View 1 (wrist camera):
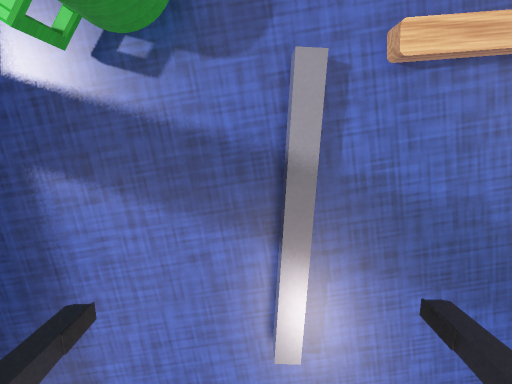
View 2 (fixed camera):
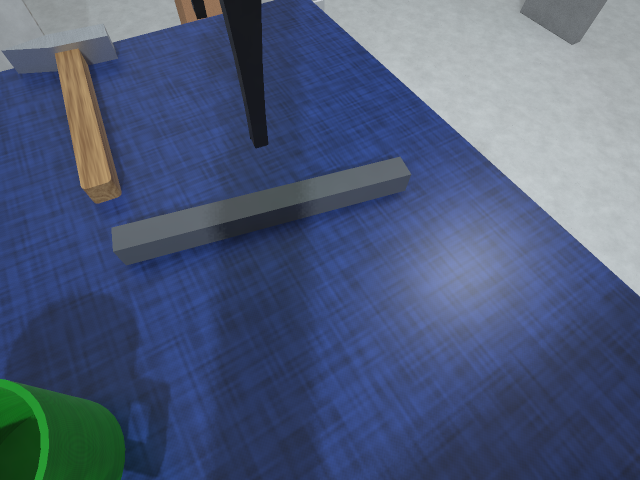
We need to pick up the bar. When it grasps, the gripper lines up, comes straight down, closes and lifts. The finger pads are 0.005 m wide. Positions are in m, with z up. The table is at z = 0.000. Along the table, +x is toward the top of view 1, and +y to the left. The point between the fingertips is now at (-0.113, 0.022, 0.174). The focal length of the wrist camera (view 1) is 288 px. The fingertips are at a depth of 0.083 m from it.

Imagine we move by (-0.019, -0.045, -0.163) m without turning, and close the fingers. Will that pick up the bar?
Yes.
